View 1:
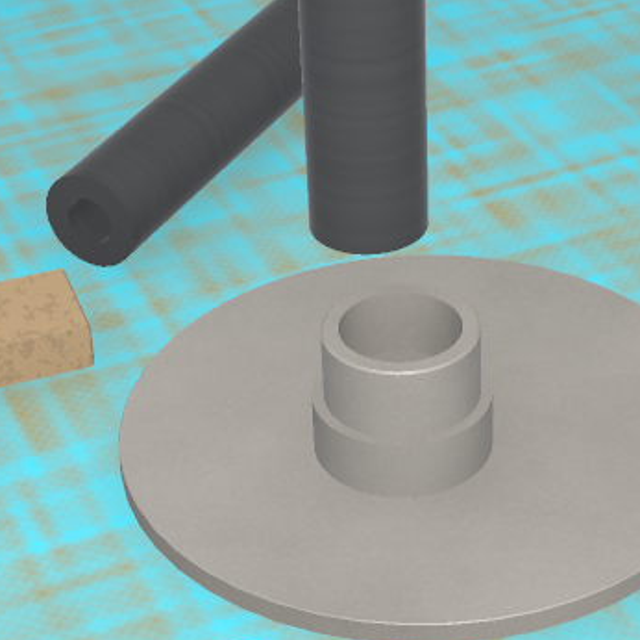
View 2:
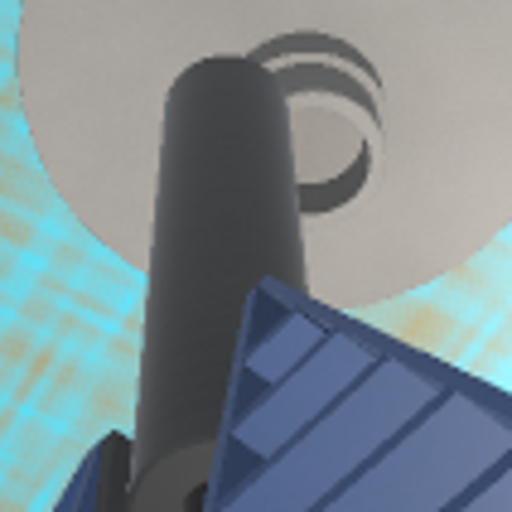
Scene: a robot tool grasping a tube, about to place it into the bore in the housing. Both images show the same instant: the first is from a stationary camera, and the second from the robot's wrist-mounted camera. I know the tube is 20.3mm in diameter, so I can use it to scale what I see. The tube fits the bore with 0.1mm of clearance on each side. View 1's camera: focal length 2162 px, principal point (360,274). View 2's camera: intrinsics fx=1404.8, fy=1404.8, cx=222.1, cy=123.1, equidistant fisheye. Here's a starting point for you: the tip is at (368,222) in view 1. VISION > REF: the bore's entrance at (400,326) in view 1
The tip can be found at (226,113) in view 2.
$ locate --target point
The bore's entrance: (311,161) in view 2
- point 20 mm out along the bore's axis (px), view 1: (397,222)
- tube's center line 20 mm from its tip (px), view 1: (365,118)
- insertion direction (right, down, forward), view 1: [0.03, 0.84, 0.54]
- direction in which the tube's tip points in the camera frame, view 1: [0.03, 0.84, 0.54]
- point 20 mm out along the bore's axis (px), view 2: (318,215)
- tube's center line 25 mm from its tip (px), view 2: (226,180)
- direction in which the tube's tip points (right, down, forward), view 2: [0.00, -0.40, 0.92]
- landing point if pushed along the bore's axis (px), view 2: (226,93)
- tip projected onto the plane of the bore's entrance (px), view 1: (370,266)

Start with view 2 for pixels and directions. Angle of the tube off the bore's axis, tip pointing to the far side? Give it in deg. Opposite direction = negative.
0

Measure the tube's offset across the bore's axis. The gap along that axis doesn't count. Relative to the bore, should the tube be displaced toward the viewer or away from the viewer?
Away from the viewer
